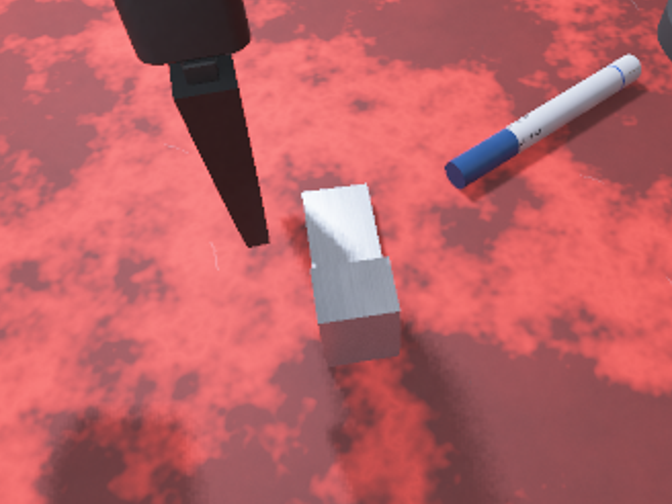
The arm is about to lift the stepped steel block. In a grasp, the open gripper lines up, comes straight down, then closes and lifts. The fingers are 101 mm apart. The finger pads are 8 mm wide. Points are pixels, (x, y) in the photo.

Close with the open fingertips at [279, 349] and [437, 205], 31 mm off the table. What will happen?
It slips out as the fingers close.
